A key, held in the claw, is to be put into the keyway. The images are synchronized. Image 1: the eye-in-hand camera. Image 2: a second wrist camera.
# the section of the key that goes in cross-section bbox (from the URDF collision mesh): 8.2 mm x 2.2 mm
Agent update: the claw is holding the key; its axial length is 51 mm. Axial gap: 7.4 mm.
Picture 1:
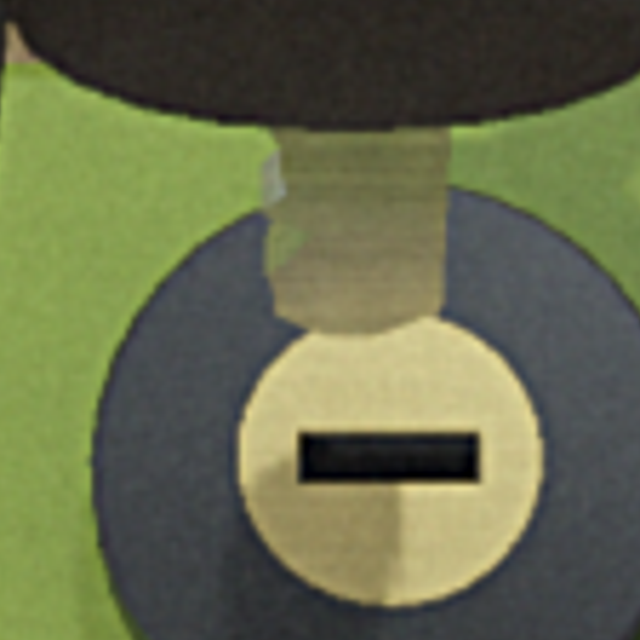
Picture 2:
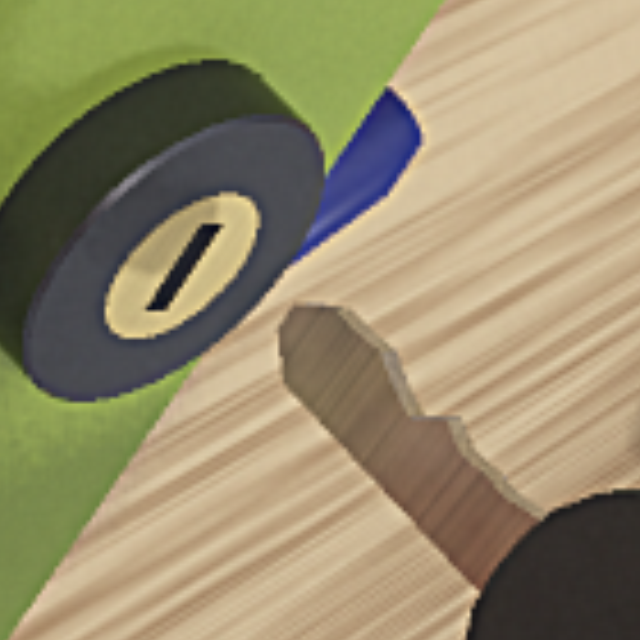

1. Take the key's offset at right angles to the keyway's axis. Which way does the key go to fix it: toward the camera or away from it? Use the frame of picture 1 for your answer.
Toward the camera, 4.4 mm.
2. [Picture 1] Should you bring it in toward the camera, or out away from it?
In toward the camera
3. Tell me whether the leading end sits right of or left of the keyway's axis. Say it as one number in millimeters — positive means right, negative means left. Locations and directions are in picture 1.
-1.9
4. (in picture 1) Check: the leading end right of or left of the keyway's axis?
left
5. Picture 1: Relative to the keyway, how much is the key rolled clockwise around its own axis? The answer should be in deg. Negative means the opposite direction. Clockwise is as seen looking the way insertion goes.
0
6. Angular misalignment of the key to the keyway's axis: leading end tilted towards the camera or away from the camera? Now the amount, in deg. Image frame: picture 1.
0°
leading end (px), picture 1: [349, 312]
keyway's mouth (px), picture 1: [389, 456]
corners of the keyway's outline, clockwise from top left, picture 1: [297, 428], [481, 428], [482, 484], [297, 484]
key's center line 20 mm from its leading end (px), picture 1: [350, 145]
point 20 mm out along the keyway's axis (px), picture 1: [393, 308]
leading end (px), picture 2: [294, 315]
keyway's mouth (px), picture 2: [182, 267]
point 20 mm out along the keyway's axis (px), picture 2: [357, 453]
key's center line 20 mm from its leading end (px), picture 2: [468, 500]
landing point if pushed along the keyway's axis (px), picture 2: [231, 248]
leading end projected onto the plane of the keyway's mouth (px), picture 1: [349, 366]
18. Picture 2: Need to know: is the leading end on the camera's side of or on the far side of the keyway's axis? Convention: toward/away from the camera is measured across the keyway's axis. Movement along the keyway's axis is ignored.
far side
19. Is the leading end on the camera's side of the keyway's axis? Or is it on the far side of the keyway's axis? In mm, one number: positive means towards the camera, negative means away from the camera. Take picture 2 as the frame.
-3.1
